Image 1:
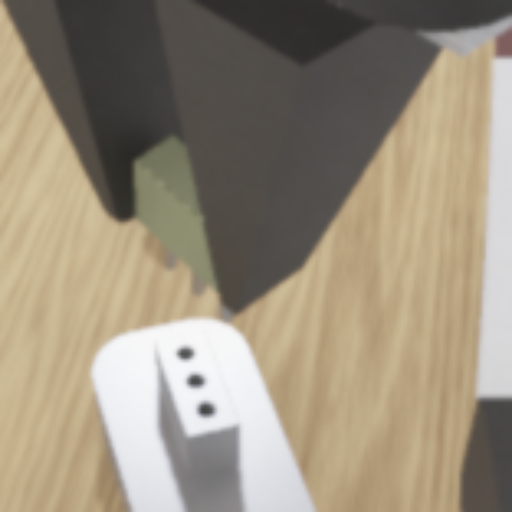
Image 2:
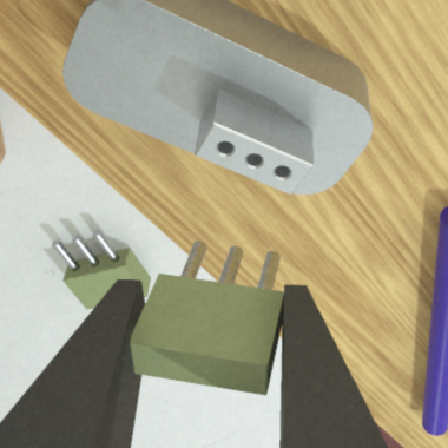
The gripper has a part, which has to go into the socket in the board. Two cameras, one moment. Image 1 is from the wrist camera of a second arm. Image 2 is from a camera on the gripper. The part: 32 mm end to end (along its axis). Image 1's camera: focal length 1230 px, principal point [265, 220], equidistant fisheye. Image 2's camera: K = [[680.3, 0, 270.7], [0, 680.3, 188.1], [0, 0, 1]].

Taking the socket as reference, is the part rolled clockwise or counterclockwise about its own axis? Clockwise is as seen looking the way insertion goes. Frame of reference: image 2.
Counterclockwise

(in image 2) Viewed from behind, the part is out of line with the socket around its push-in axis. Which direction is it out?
Counterclockwise

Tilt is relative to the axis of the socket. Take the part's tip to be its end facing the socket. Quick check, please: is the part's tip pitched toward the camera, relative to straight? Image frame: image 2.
No

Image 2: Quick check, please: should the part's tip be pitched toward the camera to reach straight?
Yes

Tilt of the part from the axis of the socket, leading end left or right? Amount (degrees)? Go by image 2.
Right, 9 deg

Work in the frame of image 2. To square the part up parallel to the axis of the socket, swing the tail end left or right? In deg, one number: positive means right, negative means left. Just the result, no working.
+9

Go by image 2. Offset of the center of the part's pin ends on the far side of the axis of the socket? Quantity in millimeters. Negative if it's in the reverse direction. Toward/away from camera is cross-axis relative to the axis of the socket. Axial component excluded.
-0.7

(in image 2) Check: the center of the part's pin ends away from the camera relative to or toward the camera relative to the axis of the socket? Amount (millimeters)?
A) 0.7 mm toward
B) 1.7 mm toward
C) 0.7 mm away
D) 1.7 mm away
A
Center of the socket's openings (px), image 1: [196, 380]
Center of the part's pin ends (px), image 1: [197, 289]
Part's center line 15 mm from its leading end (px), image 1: [199, 244]
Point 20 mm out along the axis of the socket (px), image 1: [193, 319]
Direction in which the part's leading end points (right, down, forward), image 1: [-0.07, 0.59, 0.80]
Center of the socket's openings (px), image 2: [254, 161]
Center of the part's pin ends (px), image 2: [236, 251]
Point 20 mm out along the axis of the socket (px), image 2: [250, 217]
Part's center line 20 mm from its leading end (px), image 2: [214, 320]
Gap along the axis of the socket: 31.4 mm
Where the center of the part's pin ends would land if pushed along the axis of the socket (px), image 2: [244, 158]
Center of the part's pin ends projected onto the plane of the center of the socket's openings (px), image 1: [201, 389]
